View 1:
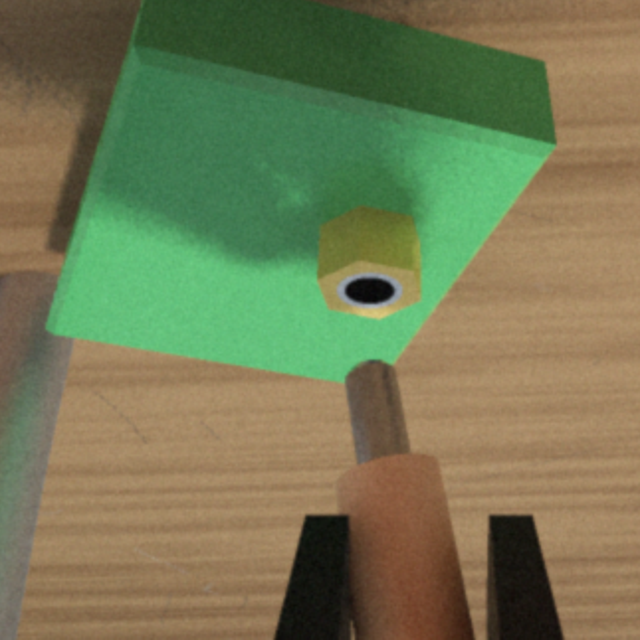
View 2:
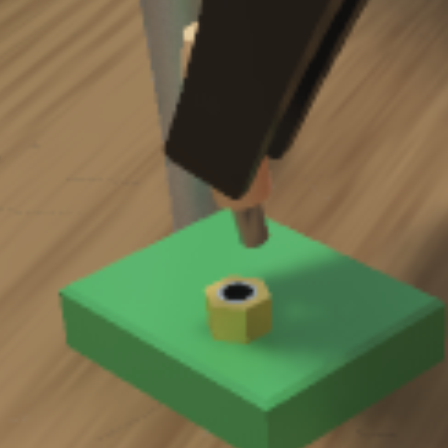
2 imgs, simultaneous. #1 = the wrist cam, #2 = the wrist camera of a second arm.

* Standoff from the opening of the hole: 11.7 mm
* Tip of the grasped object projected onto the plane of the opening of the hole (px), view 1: [370, 269]
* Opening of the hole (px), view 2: [237, 292]
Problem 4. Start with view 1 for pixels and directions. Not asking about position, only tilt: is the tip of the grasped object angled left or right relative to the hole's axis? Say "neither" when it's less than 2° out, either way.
Left
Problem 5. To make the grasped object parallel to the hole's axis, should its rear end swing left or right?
Left
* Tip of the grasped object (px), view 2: [255, 241]
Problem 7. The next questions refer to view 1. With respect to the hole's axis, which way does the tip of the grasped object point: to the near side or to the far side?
Near side
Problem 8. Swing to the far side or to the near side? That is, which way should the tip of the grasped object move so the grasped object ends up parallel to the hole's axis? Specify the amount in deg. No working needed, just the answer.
Far side, 4°
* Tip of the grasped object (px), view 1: [368, 367]
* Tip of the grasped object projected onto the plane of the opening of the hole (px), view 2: [258, 297]
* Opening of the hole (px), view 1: [369, 290]
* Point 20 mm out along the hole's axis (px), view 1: [366, 466]
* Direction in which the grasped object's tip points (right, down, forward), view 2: [0.16, 0.68, 0.71]
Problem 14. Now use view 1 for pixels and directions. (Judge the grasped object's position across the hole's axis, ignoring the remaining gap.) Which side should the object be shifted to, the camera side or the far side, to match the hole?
The far side, 4.5 mm.
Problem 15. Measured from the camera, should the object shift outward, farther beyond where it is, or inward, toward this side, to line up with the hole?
Outward
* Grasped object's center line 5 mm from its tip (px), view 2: [249, 219]
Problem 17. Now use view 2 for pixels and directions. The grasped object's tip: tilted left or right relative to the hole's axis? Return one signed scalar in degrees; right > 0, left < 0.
+8
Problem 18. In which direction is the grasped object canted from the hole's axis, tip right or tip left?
Right
